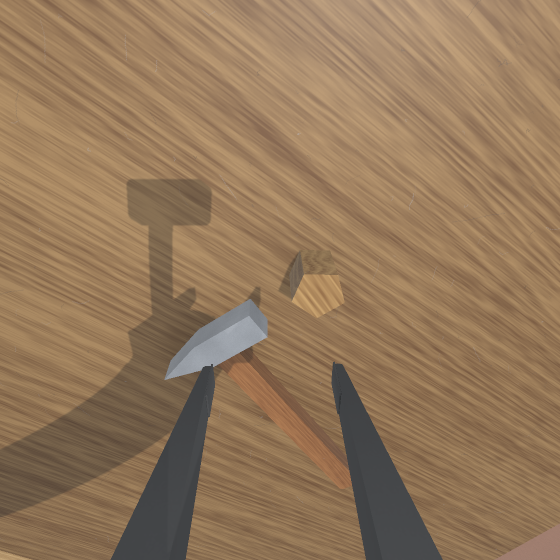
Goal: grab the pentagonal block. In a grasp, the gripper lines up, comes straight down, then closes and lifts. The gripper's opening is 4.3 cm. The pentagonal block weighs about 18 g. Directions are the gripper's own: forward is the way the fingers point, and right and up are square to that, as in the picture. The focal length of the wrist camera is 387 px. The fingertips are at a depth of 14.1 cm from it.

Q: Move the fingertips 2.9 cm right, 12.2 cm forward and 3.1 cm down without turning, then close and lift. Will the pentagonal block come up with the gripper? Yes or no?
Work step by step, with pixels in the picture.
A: Open fingertips: (283, 282) and (346, 281)
Their height above the table: 2.4 cm
Way in: clear.
The fingers overlap it by 1.3 cm from their tips.
Width at the pads: 3.2 cm
Once gripped, the pads press on it about 20° from head-on.
Weight: about 18 g
Center of mass: (316, 281), 0.2 cm horizontally from the middle of where it's gripped
The pads can hold that.
Answer: Yes

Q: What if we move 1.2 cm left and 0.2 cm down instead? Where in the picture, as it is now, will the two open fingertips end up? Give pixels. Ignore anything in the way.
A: (180, 379) and (297, 377)

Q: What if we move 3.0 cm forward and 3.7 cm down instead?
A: (228, 388) and (318, 386)
